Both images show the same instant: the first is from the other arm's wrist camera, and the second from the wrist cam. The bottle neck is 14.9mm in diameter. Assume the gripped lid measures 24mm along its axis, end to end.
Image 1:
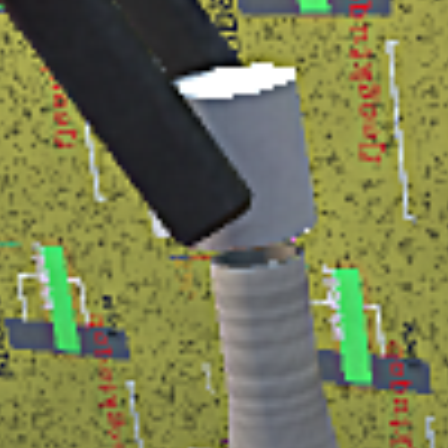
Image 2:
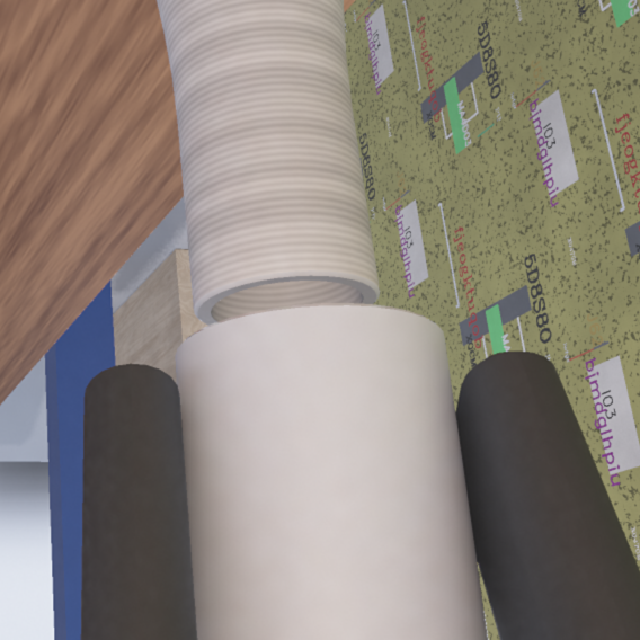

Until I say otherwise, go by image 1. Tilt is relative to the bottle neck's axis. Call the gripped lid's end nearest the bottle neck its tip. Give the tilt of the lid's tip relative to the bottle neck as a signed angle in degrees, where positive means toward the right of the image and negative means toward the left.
+2°
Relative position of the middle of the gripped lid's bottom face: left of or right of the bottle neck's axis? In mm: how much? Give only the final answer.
0.3 mm left
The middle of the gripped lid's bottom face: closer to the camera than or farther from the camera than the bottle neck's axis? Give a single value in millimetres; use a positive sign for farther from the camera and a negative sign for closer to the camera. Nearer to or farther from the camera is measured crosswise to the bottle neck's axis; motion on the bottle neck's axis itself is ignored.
1.3
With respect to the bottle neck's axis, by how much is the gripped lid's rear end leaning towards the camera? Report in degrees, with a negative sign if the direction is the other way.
1
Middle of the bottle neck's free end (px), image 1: (256, 254)
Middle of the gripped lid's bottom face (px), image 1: (251, 230)
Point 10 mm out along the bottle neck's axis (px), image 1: (248, 192)
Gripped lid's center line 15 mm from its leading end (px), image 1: (236, 137)
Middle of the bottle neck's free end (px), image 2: (286, 306)
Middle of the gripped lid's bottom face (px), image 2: (307, 347)
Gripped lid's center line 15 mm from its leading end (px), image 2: (326, 543)
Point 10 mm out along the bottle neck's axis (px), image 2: (301, 430)
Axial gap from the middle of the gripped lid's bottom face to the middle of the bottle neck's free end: 3.6 mm
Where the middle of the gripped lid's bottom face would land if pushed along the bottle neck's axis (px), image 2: (302, 303)
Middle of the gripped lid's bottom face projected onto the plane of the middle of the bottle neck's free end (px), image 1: (254, 252)
